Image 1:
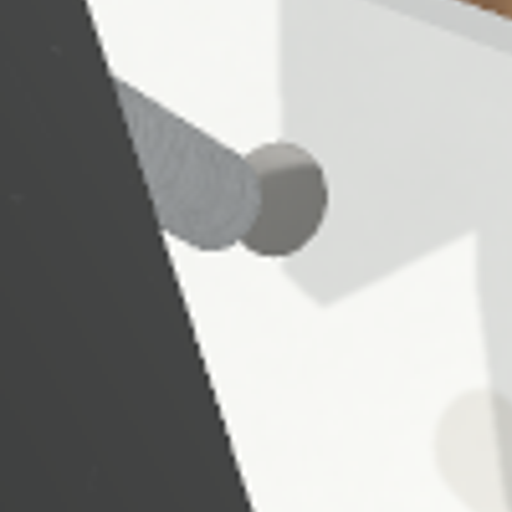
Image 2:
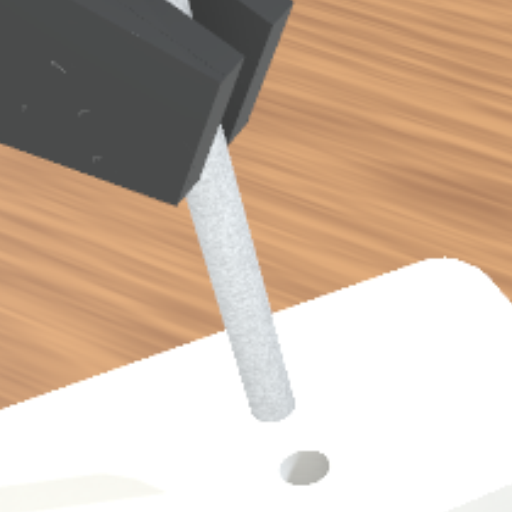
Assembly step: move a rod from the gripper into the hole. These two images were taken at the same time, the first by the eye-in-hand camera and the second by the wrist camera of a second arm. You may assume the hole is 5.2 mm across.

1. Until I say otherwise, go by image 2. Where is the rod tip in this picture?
(273, 406)
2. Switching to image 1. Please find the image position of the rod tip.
(214, 199)
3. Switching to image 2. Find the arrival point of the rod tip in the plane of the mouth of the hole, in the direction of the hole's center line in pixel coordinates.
(287, 464)
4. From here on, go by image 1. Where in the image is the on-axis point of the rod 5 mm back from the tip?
(169, 172)
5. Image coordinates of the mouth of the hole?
(276, 199)
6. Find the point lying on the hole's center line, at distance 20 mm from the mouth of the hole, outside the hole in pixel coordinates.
(78, 95)
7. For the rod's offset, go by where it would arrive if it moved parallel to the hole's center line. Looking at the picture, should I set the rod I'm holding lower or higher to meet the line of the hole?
higher
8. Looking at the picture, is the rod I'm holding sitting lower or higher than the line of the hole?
lower
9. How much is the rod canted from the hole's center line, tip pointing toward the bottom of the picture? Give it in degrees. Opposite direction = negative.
2
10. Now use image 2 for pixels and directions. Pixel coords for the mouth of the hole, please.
(304, 467)
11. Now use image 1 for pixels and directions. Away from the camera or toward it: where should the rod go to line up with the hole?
Away from it
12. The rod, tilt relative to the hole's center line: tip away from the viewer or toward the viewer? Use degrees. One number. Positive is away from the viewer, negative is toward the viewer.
2
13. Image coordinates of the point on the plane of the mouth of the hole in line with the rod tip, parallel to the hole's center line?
(289, 237)
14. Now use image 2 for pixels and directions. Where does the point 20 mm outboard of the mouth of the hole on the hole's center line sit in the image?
(269, 317)
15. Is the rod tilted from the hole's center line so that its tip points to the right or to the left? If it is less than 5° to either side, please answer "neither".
neither
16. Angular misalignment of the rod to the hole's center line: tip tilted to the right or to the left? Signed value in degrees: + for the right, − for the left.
2
